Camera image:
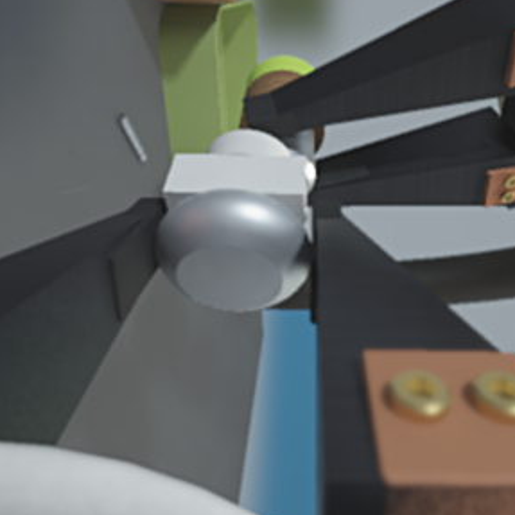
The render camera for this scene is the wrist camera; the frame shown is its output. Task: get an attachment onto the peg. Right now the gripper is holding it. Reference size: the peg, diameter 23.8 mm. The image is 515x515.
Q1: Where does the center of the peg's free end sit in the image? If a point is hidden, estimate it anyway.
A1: (278, 180)
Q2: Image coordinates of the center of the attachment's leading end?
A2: (249, 166)
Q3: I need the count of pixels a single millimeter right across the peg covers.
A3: 3.1
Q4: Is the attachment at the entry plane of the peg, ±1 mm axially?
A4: yes
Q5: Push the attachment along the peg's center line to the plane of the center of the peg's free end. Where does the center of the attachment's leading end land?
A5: (249, 165)
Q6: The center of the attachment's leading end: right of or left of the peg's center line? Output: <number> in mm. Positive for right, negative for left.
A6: -9.8
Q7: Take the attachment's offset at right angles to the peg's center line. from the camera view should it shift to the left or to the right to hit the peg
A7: to the right
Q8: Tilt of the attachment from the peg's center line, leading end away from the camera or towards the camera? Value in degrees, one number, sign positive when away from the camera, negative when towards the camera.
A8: -1
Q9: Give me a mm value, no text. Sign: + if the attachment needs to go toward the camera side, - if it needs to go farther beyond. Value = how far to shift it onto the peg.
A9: -5.1
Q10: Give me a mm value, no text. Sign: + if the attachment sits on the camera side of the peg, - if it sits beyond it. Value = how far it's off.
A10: 5.1
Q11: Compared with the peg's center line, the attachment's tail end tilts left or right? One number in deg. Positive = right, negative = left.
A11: -1
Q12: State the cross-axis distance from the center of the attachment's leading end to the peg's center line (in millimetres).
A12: 11.0
